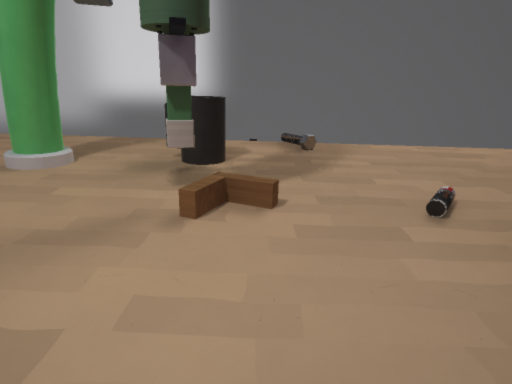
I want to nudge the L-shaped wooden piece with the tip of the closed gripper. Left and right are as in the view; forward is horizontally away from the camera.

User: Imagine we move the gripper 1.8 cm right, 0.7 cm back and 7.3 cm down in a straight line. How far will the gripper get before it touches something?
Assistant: About 3.6 cm
